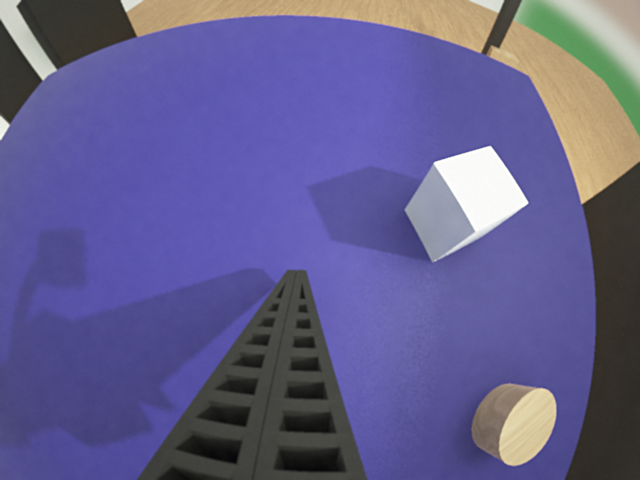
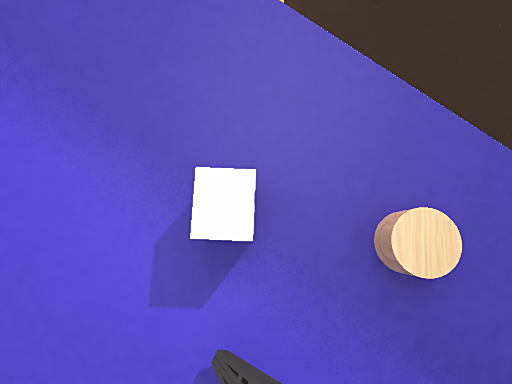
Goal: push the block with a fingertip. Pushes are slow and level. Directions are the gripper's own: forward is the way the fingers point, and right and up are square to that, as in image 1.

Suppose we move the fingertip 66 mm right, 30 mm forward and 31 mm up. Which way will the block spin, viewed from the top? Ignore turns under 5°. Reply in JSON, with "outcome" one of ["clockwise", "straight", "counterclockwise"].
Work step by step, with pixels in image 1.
The push goes from (297, 278) to (430, 196).
In image 1, it goes mostly right.
The center of mass is at (463, 206). Projected to the push's height, it's at (457, 212).
The push's line passes above the center of mass.
Pushing right, above the center of mass, turns it clockwise.
Answer: {"outcome": "clockwise"}
